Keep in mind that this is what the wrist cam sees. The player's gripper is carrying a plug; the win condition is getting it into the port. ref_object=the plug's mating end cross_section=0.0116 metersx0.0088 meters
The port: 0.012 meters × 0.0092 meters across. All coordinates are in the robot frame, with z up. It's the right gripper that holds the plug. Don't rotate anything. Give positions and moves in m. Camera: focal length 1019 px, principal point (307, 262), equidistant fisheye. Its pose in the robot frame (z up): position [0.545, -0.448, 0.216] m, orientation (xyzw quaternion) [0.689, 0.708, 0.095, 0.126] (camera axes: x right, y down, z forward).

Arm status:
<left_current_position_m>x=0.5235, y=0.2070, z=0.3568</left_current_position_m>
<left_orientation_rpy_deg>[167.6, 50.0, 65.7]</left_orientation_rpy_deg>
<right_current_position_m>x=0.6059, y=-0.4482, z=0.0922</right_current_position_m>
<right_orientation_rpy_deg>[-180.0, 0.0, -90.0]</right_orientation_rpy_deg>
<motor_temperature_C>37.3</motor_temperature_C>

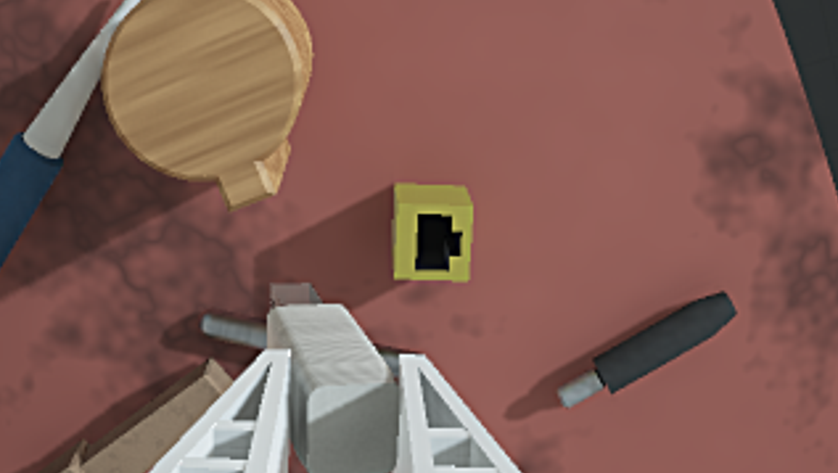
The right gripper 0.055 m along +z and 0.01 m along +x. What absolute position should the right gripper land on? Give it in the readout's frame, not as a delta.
x=0.6159, y=-0.4482, z=0.1472
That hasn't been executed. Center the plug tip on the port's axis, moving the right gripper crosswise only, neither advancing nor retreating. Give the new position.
x=0.6036, y=-0.4214, z=0.0922
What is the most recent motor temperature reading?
37.3 C
